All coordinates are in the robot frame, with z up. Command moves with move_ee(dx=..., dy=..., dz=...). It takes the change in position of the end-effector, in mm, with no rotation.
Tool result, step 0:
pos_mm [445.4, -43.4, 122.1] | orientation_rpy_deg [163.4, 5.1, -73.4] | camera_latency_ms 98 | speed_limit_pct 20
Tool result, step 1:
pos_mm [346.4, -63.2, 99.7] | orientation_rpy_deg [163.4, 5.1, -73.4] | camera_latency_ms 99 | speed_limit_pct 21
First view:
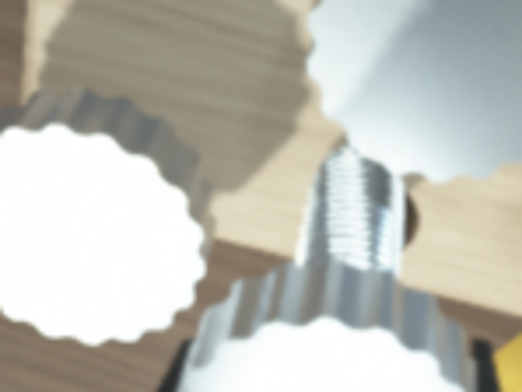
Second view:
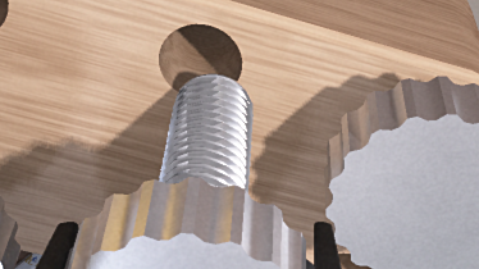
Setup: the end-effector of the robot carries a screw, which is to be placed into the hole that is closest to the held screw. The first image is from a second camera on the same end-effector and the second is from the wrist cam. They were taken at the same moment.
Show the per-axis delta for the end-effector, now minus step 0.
[-99.0, -19.8, -22.4]
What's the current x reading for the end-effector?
346.4 mm
